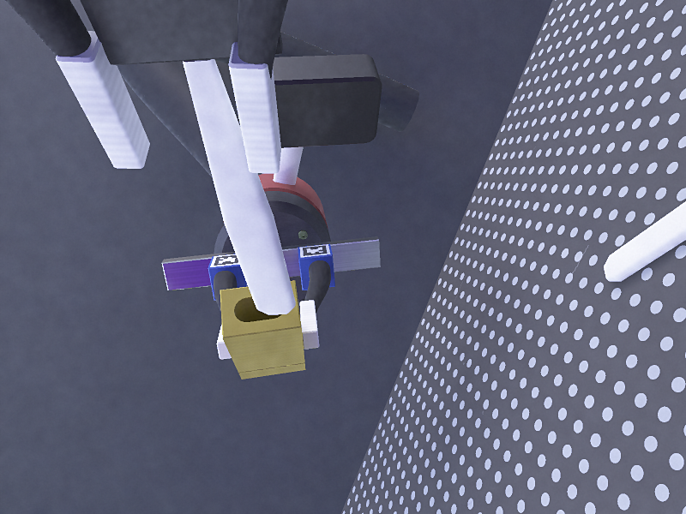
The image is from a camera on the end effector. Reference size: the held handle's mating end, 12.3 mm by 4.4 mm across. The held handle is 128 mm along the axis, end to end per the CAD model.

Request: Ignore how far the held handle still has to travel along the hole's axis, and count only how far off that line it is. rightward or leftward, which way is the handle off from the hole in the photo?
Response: rightward
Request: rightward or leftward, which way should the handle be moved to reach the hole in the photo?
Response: leftward
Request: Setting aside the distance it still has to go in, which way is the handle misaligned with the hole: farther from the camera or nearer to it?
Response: Nearer
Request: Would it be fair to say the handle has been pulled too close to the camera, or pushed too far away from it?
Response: pulled
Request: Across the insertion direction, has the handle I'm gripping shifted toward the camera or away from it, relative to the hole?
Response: It has shifted toward the camera.
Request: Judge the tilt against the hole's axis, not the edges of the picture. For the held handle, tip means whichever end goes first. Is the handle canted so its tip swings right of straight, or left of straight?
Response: Right
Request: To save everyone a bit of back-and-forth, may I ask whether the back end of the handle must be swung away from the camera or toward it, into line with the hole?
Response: Toward
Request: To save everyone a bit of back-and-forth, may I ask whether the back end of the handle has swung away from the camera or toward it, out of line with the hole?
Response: Away
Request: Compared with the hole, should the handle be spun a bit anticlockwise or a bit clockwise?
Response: anticlockwise
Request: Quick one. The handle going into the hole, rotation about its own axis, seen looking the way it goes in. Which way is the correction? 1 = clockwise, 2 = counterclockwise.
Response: 2
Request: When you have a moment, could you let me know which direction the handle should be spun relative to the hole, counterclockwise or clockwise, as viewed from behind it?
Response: Counterclockwise
